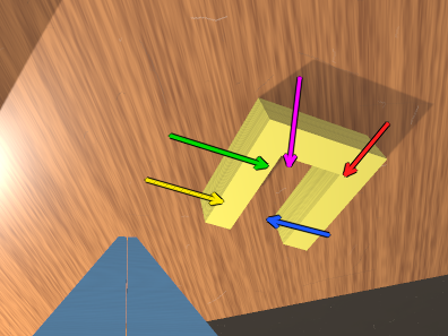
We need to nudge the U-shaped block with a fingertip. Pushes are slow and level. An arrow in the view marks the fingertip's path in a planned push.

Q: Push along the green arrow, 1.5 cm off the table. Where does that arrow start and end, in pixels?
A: From (170, 135) to (266, 165)

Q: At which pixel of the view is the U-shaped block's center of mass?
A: (289, 172)

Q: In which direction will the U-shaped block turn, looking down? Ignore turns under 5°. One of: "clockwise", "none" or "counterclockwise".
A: none
